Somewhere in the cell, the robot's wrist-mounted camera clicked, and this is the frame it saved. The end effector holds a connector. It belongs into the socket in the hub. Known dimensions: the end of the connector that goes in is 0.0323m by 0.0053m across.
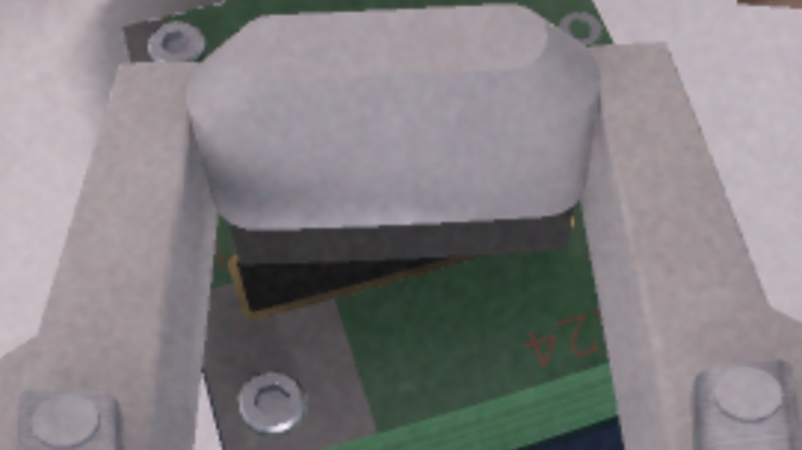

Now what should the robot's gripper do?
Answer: Turn the connector 15° counterclockwise, as seen from its back end. Then slide it straight in.

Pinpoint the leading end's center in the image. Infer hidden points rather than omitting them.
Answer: [402, 236]

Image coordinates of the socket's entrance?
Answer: [402, 244]

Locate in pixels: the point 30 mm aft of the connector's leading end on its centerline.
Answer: [391, 63]

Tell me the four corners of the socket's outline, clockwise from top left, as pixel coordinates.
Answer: [236, 261], [546, 175], [567, 223], [250, 313]

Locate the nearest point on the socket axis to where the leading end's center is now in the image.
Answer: [401, 233]

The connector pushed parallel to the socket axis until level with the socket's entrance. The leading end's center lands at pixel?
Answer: [403, 246]
